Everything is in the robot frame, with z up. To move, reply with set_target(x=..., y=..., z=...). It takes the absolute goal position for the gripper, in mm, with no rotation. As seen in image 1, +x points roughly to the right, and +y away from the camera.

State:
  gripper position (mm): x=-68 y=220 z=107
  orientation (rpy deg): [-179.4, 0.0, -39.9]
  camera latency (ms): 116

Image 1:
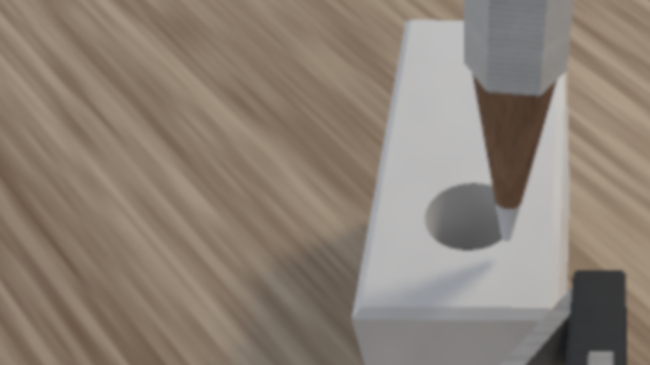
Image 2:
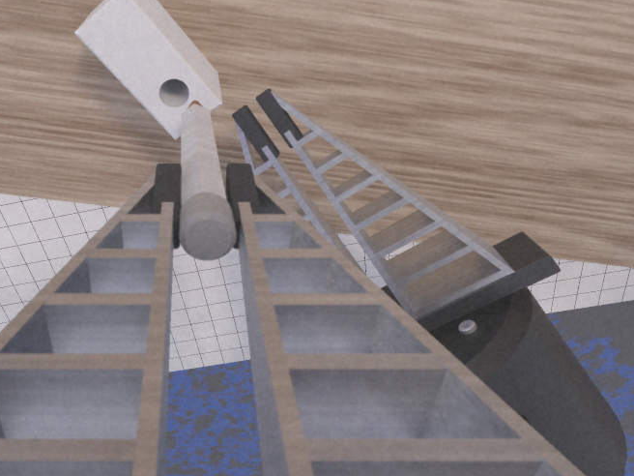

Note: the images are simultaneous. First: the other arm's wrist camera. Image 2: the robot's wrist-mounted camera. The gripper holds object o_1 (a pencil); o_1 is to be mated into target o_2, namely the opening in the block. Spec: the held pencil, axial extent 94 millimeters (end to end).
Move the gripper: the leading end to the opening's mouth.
set_target(x=-73, y=226, z=104)

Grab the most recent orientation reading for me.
[-179.4, 0.0, -39.9]

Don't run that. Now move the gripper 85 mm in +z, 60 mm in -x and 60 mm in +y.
set_target(x=-128, y=280, z=192)
